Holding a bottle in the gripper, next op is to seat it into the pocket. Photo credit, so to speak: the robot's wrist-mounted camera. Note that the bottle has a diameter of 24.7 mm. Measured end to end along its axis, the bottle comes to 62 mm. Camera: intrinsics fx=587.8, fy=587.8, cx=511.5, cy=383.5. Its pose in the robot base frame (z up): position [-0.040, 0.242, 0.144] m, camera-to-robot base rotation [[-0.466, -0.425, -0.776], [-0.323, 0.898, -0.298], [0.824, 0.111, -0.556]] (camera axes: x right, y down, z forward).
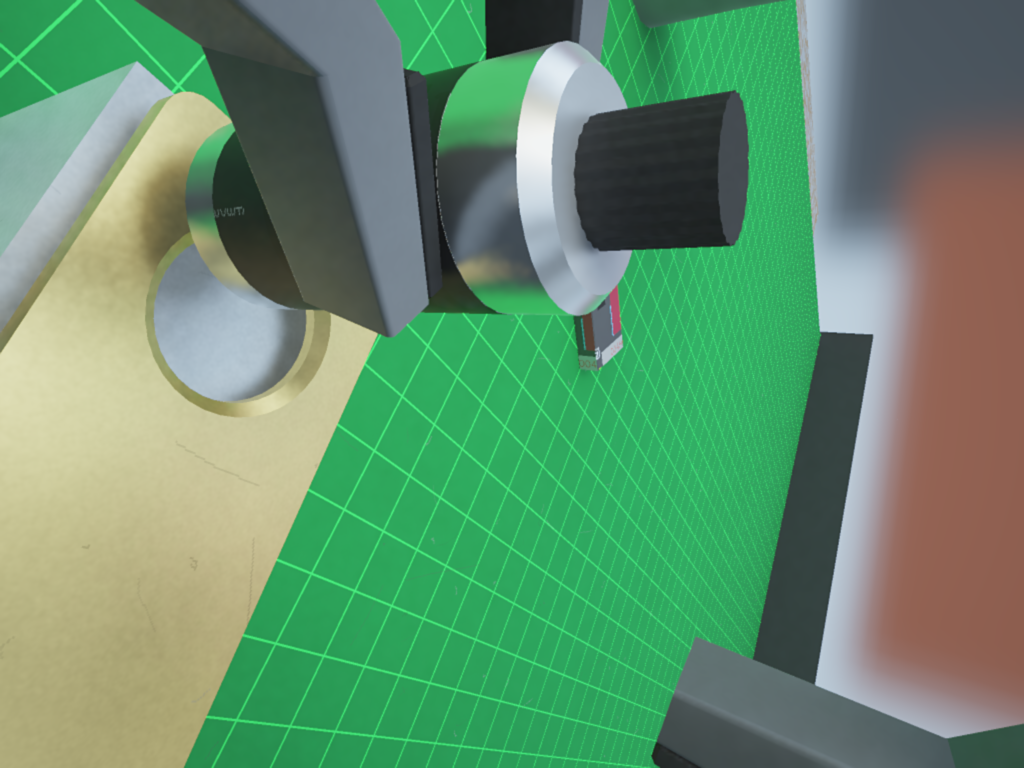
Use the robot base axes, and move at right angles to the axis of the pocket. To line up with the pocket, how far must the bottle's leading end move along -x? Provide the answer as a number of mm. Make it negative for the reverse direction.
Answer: 10.3

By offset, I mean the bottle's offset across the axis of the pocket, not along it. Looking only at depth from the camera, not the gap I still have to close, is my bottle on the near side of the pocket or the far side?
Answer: It's on the near side.

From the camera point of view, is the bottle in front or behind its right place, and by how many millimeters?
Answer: In front, 2.6 mm

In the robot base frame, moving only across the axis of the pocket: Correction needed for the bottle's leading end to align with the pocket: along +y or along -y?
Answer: +y

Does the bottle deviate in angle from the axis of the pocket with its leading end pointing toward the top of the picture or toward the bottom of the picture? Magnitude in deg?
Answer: 1° down

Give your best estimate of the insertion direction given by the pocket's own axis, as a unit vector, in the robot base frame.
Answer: [0.00, 0.00, -1.00]

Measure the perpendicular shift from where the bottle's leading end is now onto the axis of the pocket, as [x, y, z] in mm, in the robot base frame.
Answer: [-10.3, 10.7, 0.0]

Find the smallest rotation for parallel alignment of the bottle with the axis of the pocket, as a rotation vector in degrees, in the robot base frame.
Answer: [-3, 2, 0]

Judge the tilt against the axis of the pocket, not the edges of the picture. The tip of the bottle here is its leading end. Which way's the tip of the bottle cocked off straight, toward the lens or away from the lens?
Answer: Toward

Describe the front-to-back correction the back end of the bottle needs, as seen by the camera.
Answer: Leaning toward the camera

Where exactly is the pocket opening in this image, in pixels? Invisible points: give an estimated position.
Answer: [250, 320]

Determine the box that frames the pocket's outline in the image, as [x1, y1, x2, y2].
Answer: [161, 232, 321, 404]

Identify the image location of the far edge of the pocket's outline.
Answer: [321, 315]

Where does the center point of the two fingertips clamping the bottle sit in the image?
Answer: [467, 214]

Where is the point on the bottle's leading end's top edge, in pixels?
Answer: [259, 140]

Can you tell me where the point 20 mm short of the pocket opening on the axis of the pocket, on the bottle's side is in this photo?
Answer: [335, 327]

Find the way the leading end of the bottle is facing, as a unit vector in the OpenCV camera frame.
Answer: [-0.85, -0.08, 0.52]

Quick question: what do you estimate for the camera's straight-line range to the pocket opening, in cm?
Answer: 10.0 cm

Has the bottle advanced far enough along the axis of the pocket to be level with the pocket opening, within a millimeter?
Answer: no

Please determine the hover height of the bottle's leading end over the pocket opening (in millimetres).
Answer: 9.6

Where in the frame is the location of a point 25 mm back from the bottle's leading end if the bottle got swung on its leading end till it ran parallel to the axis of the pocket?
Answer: [394, 209]

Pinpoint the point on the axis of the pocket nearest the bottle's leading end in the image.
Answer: [288, 323]

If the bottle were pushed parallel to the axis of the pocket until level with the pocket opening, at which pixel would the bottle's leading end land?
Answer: [227, 221]
